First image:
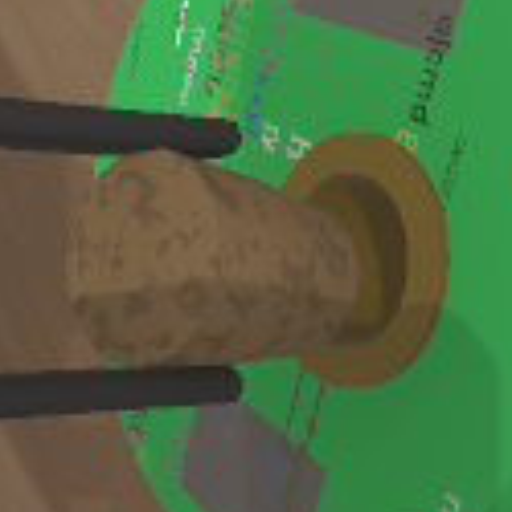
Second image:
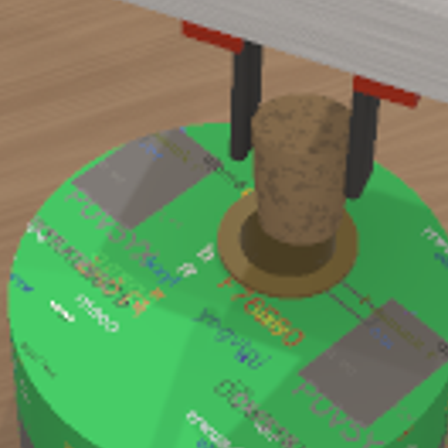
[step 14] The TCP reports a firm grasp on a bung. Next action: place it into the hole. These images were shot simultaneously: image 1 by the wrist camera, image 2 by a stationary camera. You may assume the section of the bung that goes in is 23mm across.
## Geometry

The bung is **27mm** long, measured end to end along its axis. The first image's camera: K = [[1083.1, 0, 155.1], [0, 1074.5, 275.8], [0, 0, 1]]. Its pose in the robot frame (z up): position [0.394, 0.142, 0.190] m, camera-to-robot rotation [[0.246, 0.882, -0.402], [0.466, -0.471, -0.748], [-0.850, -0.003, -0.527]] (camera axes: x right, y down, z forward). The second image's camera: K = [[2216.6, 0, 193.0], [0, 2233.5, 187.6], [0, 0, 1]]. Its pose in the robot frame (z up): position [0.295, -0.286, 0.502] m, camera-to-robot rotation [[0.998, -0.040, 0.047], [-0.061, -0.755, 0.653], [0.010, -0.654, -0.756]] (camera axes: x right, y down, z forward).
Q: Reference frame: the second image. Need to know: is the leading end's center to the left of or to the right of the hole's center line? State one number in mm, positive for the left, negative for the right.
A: -3
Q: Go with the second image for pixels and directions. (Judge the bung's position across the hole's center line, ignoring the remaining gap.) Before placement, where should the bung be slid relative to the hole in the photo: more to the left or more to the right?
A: It should be slid more to the left.
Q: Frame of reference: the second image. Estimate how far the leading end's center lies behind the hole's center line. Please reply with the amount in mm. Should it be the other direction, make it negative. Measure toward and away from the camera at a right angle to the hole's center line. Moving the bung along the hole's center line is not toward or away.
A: -1
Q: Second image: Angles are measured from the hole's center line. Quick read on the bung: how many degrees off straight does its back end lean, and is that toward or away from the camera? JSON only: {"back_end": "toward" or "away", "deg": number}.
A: {"back_end": "away", "deg": 13}
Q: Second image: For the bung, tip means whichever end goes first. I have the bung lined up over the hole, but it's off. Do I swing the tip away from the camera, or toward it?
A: Away from the camera.
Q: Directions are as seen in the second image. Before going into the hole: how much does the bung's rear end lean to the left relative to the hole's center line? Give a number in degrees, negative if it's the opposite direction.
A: 1
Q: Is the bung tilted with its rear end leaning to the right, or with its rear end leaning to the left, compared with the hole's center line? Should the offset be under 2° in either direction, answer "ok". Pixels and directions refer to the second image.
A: ok
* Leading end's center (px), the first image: (295, 280)
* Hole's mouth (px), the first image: (344, 260)
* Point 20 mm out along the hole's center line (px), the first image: (218, 258)
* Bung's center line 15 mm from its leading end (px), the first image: (214, 268)
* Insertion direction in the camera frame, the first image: [0.85, 0.00, 0.53]
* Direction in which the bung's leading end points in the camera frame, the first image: [0.72, 0.10, 0.69]
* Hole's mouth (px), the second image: (288, 239)
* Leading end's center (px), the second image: (300, 219)
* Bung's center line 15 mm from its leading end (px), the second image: (302, 167)
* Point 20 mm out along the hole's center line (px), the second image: (291, 183)
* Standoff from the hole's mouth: 8 mm
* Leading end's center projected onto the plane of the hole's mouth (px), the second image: (298, 242)
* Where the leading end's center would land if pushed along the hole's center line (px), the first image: (345, 280)
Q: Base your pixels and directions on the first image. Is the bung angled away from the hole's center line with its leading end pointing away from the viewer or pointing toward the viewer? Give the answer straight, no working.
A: Away
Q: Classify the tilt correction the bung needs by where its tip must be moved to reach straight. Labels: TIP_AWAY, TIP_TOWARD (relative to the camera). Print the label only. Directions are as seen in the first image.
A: TIP_TOWARD
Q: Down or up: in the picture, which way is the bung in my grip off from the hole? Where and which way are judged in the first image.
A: down
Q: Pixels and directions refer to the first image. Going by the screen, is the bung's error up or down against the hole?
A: The error is down on the screen.
